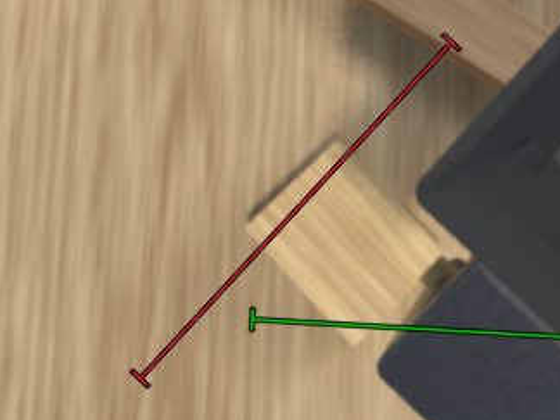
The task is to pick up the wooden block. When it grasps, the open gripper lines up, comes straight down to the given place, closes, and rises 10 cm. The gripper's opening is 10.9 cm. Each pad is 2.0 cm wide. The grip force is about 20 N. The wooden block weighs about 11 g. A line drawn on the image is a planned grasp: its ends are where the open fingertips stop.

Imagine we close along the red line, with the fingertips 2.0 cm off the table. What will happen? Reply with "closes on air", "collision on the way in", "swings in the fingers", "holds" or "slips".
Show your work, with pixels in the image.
Open fingertips: [140, 378] and [451, 42]
Way in: clear.
Between the pads: nothing. They close 0.4 cm short of it.
Answer: closes on air
